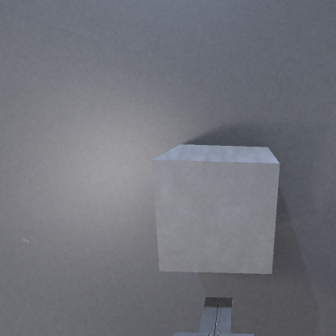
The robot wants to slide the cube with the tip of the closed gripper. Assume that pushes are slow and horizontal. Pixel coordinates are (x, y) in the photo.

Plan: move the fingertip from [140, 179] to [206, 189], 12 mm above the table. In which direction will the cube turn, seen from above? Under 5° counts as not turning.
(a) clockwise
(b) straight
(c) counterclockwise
b

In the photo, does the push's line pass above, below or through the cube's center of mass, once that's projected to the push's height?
Through it

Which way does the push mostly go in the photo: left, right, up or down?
right
